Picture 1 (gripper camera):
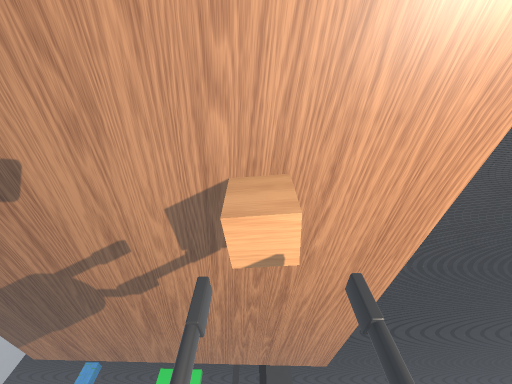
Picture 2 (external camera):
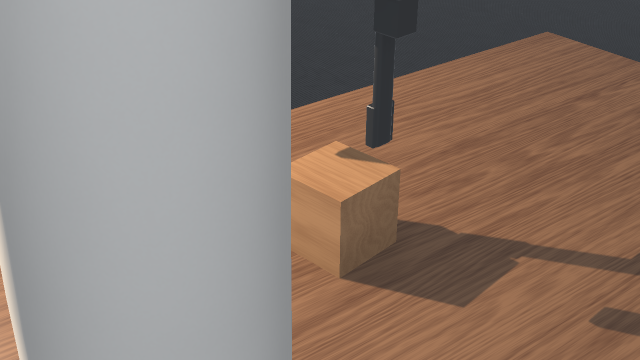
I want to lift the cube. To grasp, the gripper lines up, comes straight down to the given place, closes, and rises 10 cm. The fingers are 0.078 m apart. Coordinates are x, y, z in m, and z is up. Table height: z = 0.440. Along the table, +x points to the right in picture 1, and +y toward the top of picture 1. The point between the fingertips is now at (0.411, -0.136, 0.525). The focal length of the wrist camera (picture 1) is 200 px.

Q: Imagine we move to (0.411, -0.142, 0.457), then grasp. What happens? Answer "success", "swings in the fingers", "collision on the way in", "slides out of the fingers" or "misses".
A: success

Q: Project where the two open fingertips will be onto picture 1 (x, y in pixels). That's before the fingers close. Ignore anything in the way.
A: (226, 215) and (315, 213)

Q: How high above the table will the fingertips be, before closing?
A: 0.017 m

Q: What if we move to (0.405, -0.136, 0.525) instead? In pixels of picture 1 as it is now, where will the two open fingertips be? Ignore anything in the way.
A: (200, 284) and (337, 281)

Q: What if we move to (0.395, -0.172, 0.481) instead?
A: (206, 260) and (298, 258)
